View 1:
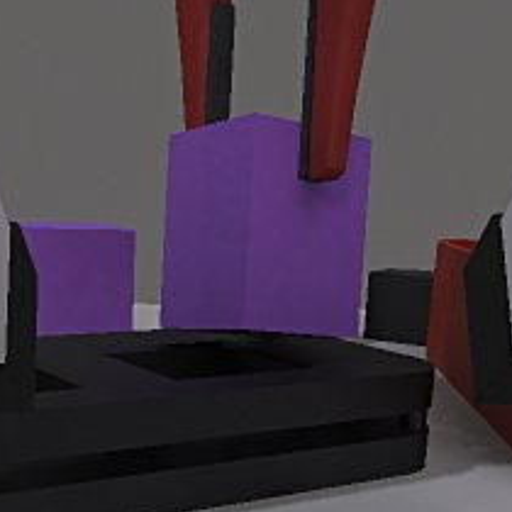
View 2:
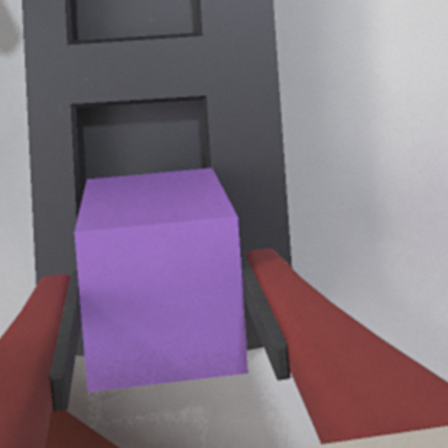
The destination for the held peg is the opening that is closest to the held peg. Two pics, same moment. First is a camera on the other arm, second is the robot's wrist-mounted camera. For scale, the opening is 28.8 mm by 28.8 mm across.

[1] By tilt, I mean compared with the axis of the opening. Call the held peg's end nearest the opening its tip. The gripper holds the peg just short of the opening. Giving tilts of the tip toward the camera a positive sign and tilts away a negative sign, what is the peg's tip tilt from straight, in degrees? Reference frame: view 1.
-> +10°
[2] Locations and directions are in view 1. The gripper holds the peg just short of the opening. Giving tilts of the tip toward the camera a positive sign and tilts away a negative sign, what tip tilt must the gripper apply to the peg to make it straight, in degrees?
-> -10°
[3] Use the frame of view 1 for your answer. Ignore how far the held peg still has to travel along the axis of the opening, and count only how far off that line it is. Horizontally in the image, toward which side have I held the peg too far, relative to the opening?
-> The right.
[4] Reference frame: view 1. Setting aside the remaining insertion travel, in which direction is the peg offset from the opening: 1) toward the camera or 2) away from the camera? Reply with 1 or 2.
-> 2
